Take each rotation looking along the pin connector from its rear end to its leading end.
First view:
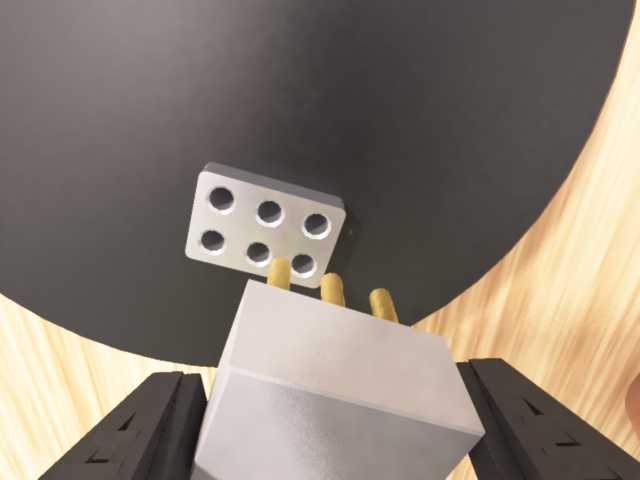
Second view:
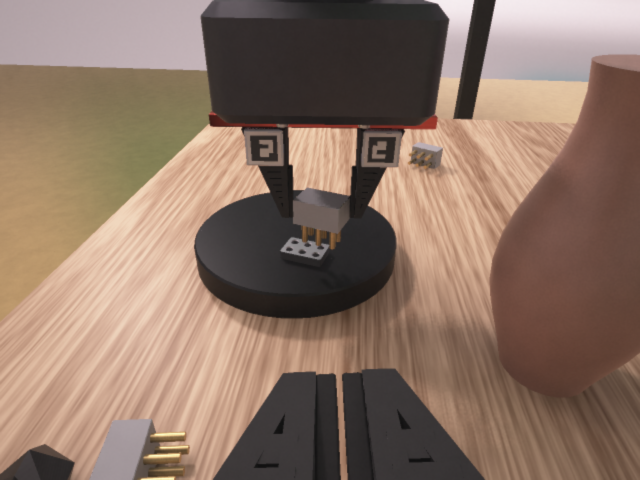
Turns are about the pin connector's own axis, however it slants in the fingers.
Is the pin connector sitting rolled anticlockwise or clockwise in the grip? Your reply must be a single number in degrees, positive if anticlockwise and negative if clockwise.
-23
